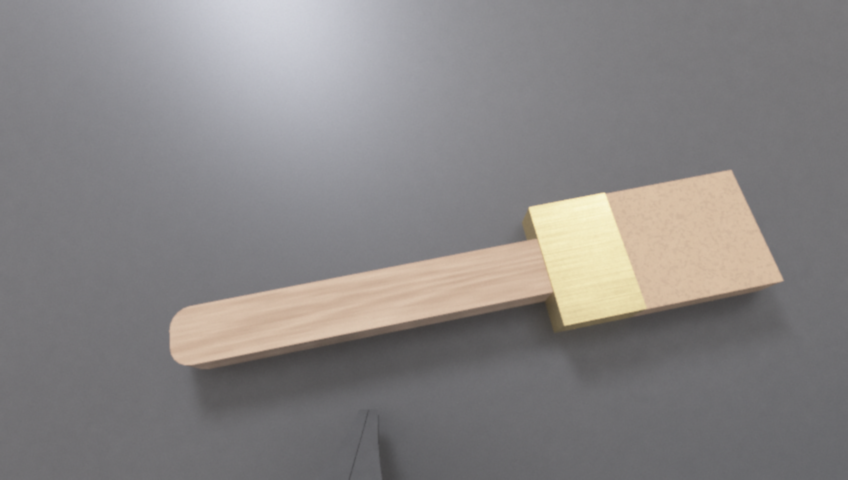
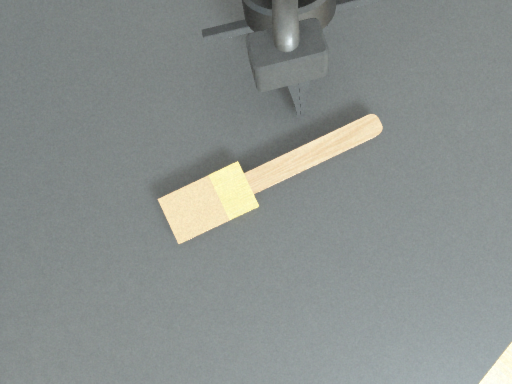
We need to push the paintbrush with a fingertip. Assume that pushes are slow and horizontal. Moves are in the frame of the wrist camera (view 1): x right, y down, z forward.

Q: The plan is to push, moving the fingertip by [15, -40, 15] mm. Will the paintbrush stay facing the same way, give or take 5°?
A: No

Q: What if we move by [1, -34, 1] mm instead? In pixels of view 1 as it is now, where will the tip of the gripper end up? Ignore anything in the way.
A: [373, 300]
